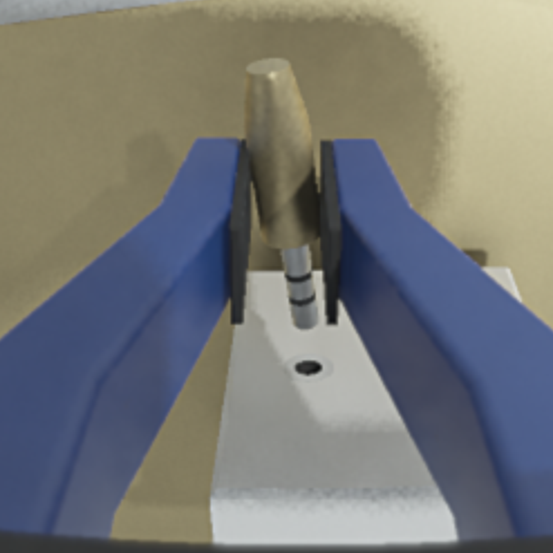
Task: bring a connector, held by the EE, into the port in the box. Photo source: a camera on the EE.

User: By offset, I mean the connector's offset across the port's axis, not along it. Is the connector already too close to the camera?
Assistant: Yes
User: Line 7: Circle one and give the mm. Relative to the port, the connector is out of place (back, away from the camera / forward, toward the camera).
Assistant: Forward, toward the camera, 3 mm
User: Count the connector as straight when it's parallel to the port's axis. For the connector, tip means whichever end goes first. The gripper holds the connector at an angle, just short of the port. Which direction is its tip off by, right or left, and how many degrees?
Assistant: Right, 6 degrees
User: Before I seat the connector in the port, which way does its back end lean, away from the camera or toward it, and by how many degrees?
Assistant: Toward the camera, by 4 degrees.
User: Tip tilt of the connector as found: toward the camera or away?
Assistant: As found, the tip is tilted 4° away from the camera.
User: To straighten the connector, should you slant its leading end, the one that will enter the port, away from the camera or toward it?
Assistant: toward
